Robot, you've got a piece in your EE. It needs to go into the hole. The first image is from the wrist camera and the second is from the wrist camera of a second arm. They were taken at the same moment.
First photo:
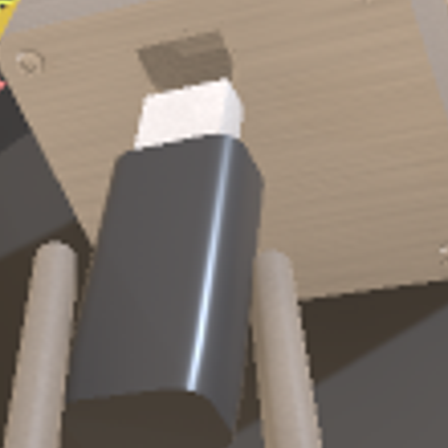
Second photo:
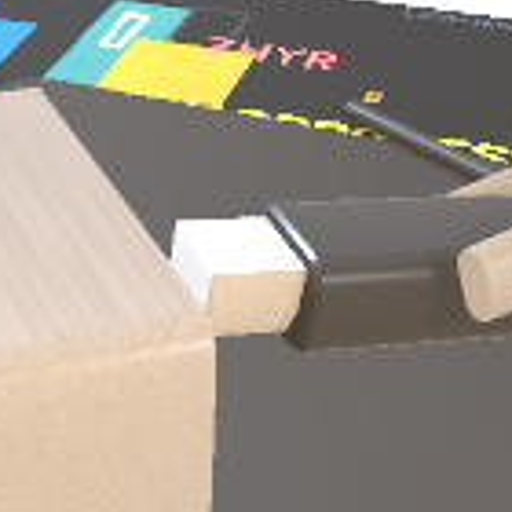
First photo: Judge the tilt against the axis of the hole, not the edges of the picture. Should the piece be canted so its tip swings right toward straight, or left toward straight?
Right
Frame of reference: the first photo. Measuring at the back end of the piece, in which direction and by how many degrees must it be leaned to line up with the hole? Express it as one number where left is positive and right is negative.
+3°
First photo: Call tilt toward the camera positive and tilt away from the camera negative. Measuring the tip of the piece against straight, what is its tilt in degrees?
+6°
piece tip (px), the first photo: [199, 110]
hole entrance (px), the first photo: [189, 68]
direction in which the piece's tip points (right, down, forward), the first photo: [0.14, -0.62, 0.77]
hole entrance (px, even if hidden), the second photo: [120, 295]
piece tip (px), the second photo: [187, 283]
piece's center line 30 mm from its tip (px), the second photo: [409, 269]
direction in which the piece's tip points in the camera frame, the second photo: [-0.93, 0.11, -0.36]
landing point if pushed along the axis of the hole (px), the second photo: [113, 296]
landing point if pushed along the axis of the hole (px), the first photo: [208, 72]
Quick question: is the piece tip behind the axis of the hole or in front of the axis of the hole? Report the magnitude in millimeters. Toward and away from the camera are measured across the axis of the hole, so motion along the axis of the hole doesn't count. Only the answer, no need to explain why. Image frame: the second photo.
behind, 3.0 mm
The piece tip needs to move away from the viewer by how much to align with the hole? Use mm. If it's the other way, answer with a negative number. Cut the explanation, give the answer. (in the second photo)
-3.0
